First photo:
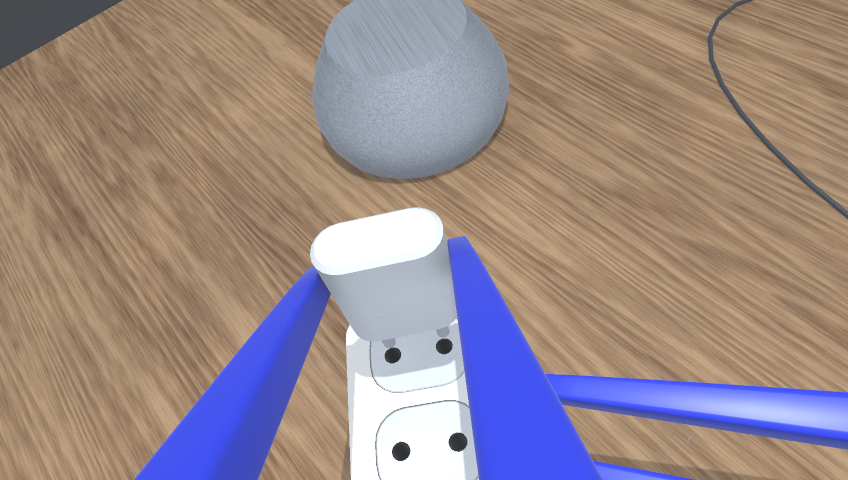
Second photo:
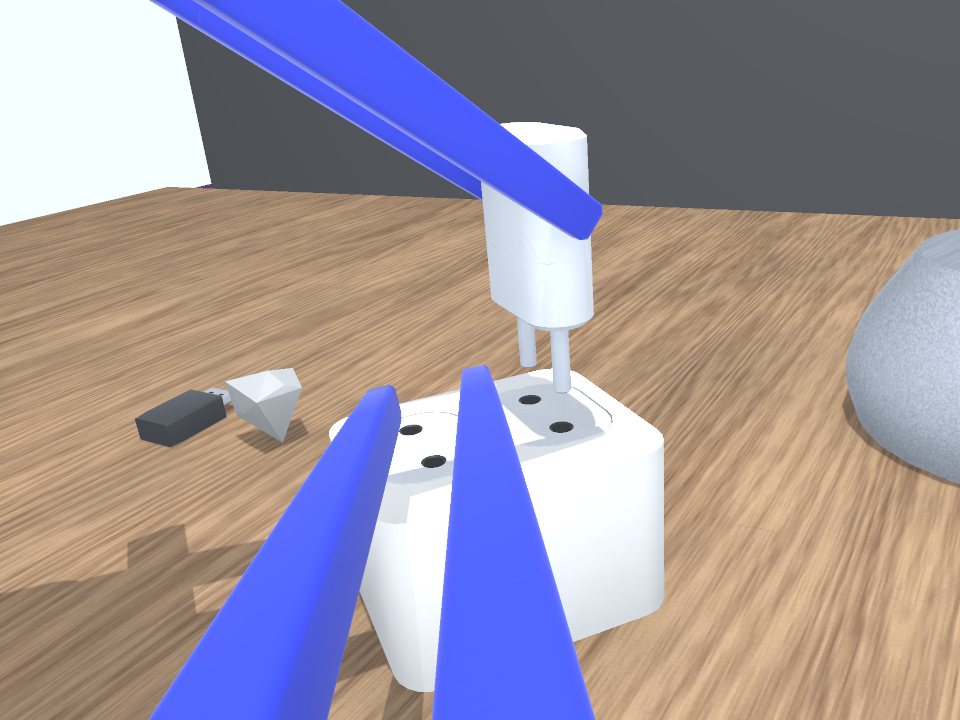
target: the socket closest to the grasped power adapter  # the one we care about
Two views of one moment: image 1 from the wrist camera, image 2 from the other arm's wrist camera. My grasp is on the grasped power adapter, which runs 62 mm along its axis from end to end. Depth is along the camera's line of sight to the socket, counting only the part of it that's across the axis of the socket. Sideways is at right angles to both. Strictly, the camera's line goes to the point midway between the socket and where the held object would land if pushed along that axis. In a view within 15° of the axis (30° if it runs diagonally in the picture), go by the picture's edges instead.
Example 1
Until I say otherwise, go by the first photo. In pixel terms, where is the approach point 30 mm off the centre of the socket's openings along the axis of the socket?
(402, 313)
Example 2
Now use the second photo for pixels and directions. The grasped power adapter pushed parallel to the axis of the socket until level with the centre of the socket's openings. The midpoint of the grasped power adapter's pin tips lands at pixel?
(547, 414)
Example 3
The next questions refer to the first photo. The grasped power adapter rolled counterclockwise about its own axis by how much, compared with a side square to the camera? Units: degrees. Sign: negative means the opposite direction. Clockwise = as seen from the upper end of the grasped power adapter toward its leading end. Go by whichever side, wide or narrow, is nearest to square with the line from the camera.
-13
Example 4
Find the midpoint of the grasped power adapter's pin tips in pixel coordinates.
(416, 337)
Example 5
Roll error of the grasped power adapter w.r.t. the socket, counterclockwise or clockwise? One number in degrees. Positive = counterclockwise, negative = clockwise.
+1
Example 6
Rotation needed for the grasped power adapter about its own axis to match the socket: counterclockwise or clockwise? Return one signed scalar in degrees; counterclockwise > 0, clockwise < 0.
-1
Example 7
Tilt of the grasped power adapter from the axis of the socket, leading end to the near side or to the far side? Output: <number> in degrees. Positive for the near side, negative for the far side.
0
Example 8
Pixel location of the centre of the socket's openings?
(418, 350)
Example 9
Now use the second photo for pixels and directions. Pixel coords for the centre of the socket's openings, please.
(545, 412)
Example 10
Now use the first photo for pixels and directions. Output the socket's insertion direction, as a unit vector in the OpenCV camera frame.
[0.17, 0.56, 0.81]
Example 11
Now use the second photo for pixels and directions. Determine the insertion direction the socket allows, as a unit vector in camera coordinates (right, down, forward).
[0.09, 0.92, 0.38]
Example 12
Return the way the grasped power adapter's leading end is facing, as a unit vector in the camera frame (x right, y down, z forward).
[0.09, 0.92, 0.38]
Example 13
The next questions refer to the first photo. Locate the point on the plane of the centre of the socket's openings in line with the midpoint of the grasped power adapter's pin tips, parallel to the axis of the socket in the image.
(421, 350)
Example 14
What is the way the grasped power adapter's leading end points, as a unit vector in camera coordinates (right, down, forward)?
[0.16, 0.56, 0.81]
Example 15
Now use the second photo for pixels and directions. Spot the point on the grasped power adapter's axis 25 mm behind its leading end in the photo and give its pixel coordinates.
(538, 284)
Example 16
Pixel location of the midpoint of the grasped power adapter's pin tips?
(544, 377)
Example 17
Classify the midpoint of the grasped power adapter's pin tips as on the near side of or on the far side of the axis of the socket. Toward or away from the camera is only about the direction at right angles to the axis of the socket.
Near side
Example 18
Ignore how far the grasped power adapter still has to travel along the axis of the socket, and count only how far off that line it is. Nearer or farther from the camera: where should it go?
farther
